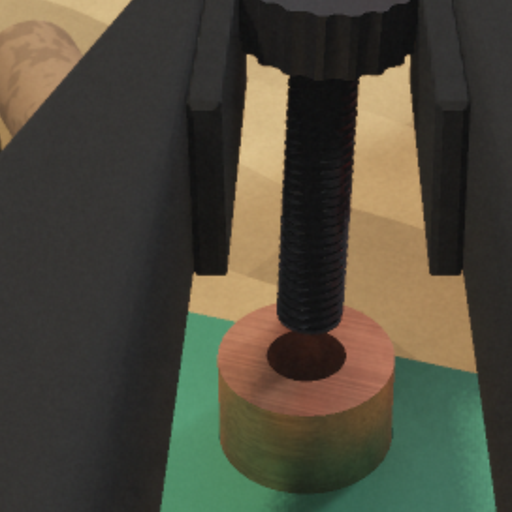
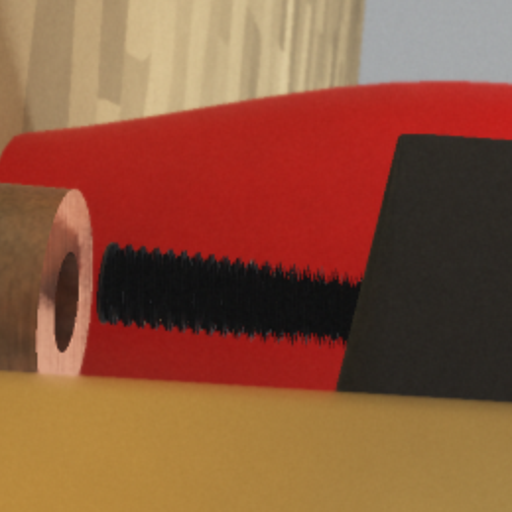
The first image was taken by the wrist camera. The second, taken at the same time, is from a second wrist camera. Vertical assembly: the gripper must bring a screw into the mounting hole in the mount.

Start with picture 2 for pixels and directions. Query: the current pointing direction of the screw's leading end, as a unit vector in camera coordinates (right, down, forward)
[-0.99, -0.11, -0.07]
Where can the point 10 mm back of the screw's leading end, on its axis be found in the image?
(248, 299)
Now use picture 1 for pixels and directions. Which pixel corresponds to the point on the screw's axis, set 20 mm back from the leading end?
(321, 121)
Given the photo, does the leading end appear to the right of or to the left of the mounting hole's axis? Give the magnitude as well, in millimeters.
0.2 mm right
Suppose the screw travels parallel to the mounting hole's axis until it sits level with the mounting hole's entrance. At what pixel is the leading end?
(309, 332)
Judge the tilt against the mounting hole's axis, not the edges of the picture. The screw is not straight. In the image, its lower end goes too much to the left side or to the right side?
left
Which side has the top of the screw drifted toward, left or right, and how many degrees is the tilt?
Right, 2.3°
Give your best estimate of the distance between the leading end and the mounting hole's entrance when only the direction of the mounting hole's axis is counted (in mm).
1.9
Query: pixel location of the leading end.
(309, 315)
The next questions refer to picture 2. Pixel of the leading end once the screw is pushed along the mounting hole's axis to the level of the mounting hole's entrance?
(77, 280)
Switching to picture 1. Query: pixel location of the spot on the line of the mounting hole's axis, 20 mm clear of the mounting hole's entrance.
(308, 161)
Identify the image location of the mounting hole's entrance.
(306, 354)
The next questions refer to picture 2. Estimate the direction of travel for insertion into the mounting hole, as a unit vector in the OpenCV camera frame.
[-1.00, -0.09, -0.04]
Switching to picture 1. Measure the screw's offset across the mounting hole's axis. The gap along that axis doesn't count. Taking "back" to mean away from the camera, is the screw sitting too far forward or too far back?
too far back
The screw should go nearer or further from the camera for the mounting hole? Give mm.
Nearer, 3.0 mm.
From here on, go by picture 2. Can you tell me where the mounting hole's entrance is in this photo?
(66, 302)
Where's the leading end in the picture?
(104, 282)
